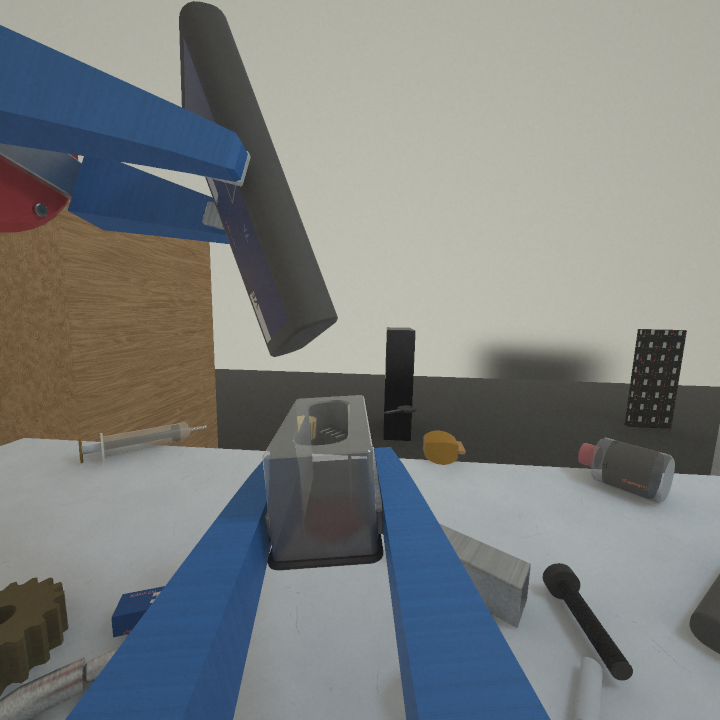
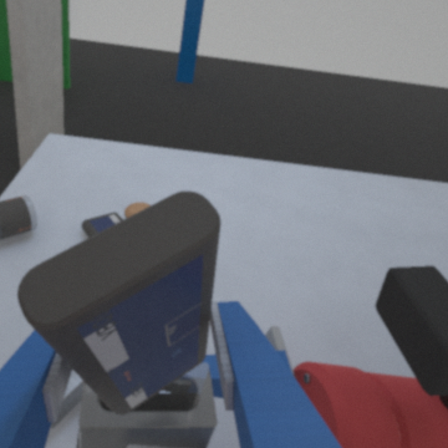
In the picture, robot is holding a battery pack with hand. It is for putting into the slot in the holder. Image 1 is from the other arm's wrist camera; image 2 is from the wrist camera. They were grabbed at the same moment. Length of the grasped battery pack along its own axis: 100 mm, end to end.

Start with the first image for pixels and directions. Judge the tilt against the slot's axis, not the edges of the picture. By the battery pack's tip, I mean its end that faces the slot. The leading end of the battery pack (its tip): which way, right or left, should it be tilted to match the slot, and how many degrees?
Left, 16°
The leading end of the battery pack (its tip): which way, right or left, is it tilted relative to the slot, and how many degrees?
Right, 16°
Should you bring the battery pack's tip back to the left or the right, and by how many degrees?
The left, 16°
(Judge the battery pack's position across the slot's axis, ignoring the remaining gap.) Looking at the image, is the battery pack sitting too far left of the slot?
Yes
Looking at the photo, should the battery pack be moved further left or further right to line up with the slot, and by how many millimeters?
Further right, 6.1 mm
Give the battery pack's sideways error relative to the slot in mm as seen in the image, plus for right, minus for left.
-6.1 mm
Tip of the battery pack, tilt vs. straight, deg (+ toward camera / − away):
13°
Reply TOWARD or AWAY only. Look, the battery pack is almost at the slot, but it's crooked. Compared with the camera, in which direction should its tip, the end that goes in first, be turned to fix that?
AWAY
